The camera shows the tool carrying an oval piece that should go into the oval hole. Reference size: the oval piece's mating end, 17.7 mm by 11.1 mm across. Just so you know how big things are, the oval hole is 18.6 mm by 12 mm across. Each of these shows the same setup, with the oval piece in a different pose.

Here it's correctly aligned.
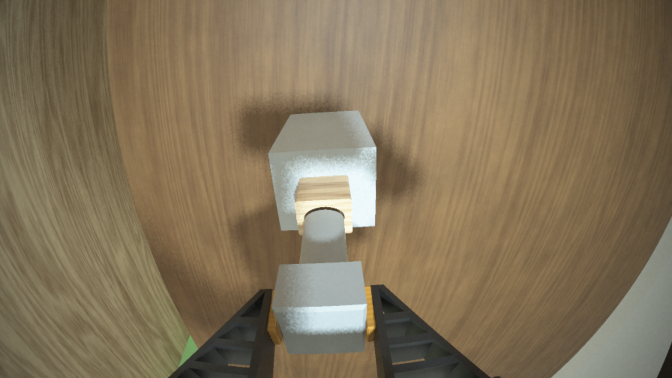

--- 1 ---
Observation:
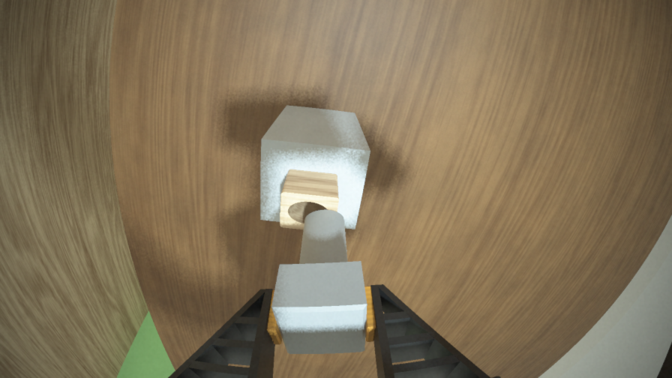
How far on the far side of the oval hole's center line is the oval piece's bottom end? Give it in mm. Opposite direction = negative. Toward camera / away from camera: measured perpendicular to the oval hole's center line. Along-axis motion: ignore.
3

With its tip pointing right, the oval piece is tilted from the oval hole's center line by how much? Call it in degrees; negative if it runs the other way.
0

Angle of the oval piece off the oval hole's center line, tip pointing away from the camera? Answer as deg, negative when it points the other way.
0
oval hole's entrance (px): (308, 213)
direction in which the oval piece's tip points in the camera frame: [-0.02, -0.46, 0.89]
